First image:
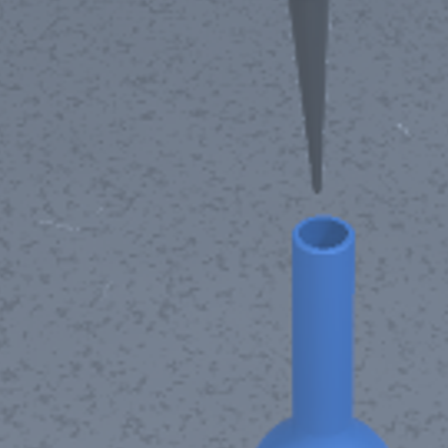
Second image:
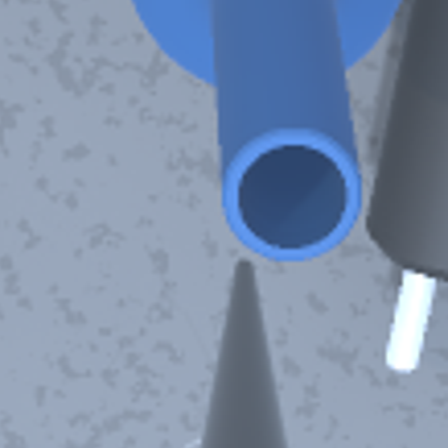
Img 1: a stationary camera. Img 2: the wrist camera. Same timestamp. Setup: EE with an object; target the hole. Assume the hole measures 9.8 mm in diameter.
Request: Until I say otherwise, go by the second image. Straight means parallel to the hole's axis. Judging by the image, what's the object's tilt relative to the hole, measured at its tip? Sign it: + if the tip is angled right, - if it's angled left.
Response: 2°
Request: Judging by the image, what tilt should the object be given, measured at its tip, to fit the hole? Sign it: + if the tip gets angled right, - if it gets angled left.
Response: -2°
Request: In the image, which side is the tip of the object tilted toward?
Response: Right
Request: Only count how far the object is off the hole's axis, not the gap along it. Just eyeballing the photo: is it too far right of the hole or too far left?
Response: It's too far left.
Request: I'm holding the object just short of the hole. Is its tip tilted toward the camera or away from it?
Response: Away from the camera.
